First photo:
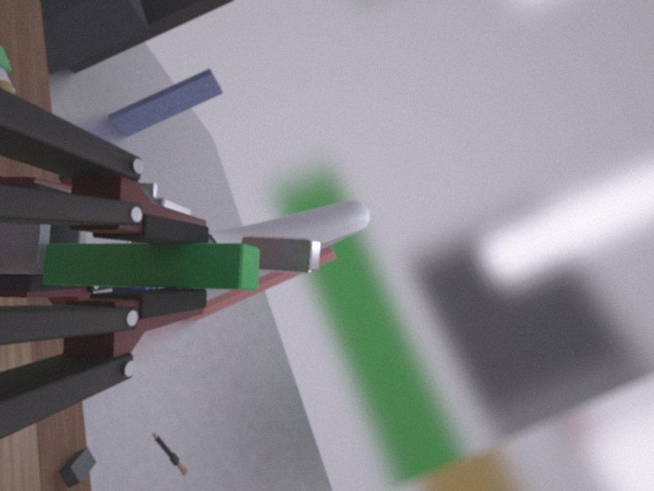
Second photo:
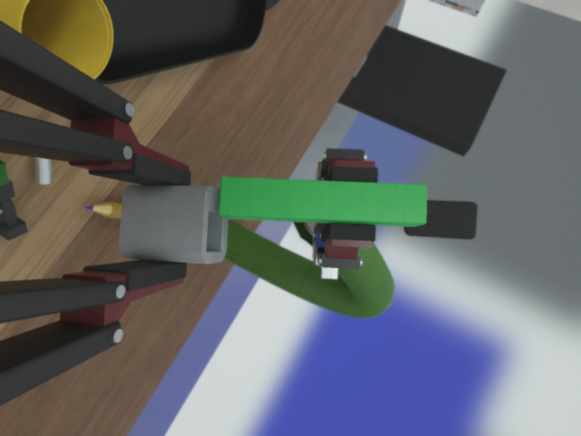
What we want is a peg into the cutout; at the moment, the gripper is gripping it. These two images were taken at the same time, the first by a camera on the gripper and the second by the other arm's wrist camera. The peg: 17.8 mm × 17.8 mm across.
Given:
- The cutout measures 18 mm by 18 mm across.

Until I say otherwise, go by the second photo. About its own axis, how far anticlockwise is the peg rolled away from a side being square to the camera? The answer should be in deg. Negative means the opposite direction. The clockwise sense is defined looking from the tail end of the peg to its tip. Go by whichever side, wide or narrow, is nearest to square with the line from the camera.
-8
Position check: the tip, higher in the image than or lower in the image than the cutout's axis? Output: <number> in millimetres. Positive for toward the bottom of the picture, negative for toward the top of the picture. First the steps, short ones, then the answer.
Tip at (223, 198), cutout at (216, 231)
Gap along the axis ≈ 1.4 mm
Pushed straight in, it lands at (220, 198)
Its miss has a component of 33.3 px toward the top of the picture
Scale that way ≈ 2.14 px/mm
Offset = 33.3 / 2.14 = 15.6 mm
Answer: -15.6
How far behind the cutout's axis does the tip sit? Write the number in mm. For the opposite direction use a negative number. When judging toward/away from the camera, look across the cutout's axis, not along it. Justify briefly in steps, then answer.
The second photo: tip at (223, 198), cutout at (216, 231)
The first photo: tip at (61, 265), cutout at (66, 231)
Let g be the gap along the axis, d the offset away from the second photo's camera, and s the offset downward in the second photo
s ≈ -15.6 mm
In the second photo it looks 2.5 mm out along the axis: 0.93 g + 0.38 d + 0.02 s = 2.5
In the first photo it looks -2.0 mm out along the axis: 0.79 g - 0.61 d + 0.04 s = -2.0
Solving: g = 1.4 mm, d = 4.0 mm
Answer: 4.0
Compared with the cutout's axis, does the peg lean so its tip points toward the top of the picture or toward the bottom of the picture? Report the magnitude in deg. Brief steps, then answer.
Tip at (223, 198)
50 mm back along its center line: (329, 202)
If it were straight, that would be at (329, 201)
The difference has a component of 1.0 px toward the bottom of the picture
At about 2.19 px/mm, that's 1.0 / 2.19 = 0.5 mm
Its tail end leans asin(0.5 / 50) = 1° that way, so its tip points toward the top of the picture
Answer: 1 deg up
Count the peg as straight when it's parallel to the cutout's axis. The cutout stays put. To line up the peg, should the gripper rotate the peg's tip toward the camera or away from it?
Rotate the tip 8° away from the camera.
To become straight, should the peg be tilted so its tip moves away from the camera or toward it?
It should be tilted so its tip moves away from the camera.
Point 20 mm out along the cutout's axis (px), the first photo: (107, 231)
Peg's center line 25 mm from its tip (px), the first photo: (108, 265)
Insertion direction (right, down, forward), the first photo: [-1.00, -0.01, 0.08]
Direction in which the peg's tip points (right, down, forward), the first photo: [-0.97, 0.00, 0.23]
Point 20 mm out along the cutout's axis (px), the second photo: (257, 233)
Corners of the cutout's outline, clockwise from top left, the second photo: (209, 210), (224, 213), (222, 250), (206, 251)
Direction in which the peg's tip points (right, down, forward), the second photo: [-1.00, -0.04, 0.04]
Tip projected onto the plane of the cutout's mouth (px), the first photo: (58, 265)
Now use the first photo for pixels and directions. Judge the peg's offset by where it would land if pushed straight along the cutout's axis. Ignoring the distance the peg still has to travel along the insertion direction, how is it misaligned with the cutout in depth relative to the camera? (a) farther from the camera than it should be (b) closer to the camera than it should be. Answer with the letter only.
b
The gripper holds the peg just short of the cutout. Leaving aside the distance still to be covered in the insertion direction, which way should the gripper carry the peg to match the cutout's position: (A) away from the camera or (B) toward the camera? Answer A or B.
A
